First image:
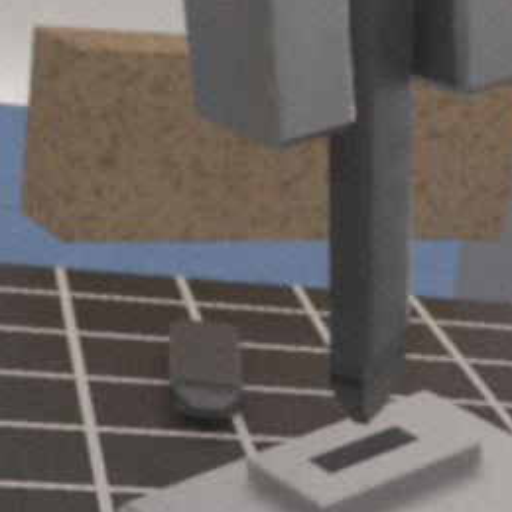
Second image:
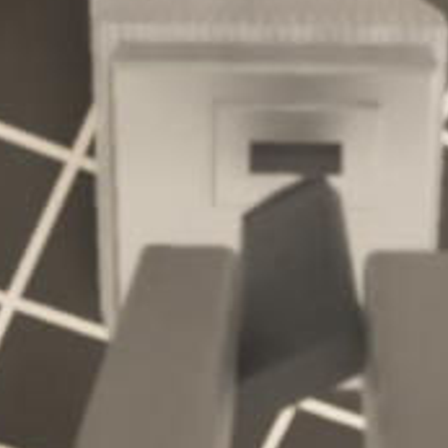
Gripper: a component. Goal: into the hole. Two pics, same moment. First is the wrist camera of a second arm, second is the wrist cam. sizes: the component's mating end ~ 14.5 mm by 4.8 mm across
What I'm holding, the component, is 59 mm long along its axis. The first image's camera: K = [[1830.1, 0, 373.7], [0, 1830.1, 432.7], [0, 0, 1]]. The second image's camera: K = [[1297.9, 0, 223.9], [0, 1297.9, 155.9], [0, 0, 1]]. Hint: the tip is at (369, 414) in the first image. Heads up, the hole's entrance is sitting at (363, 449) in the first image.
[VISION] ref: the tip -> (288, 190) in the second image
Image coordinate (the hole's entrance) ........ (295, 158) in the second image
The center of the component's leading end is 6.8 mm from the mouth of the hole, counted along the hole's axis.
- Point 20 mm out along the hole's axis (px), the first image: (357, 316)
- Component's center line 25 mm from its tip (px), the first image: (370, 241)
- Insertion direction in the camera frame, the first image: [0.04, 0.89, 0.46]
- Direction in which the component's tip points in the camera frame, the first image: [0.00, 0.89, 0.46]
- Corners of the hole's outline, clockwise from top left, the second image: (248, 141), (343, 142), (342, 176), (248, 174)
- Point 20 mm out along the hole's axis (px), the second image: (295, 202)
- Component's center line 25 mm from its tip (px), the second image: (293, 256)
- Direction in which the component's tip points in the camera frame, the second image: [0.02, -0.35, 0.94]
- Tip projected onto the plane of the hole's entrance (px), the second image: (289, 176)
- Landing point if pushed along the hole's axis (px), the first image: (371, 459)
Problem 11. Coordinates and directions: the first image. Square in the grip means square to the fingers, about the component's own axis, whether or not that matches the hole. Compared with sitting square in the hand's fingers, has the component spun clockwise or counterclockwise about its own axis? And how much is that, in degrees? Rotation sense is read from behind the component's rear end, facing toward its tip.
29° counterclockwise
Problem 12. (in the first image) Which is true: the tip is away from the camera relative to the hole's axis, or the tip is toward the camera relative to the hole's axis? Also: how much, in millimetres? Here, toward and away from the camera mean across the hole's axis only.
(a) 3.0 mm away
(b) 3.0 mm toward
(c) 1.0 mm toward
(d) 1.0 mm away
b
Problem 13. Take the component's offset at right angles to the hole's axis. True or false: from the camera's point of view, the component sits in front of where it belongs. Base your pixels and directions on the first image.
True
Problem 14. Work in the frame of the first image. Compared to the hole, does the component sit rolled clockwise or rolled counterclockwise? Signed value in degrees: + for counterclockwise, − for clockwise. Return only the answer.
+29
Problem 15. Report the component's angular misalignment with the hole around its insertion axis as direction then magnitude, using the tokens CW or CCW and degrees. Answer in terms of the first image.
CCW 29
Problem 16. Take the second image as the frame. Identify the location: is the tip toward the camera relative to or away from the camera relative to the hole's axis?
Away
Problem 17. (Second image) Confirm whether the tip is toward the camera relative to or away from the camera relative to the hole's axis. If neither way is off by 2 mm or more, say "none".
Away
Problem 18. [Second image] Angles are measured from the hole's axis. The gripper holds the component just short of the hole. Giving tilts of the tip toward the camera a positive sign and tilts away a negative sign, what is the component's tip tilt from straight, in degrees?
+2°
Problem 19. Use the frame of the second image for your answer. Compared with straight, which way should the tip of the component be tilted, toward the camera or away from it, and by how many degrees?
Away from the camera, 2°
